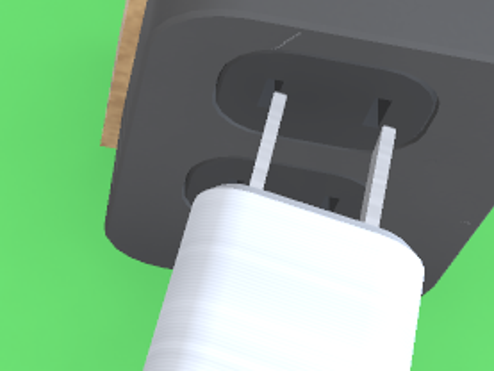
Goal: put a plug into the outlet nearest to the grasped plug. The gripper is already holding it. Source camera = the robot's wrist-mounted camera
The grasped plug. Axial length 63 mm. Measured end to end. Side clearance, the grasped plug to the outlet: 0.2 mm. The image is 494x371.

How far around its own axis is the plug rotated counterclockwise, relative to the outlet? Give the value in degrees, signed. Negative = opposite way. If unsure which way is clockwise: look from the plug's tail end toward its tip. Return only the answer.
3

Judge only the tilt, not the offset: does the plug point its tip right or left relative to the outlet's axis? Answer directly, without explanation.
Right

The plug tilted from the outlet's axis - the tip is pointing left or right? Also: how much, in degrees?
9° right

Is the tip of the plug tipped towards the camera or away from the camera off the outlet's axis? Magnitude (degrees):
5° away

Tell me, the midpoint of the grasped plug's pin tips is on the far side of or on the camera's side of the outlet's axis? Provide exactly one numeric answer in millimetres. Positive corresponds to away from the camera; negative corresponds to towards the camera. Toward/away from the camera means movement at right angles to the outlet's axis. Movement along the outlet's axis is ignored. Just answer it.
-0.4

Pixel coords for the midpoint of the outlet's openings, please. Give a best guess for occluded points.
(323, 103)

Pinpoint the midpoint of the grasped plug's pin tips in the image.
(330, 122)

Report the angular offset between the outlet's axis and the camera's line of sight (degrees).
61

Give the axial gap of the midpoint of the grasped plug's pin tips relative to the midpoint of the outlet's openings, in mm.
2.5

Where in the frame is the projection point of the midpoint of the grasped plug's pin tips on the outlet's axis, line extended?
(322, 123)

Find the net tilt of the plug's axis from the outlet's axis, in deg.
10
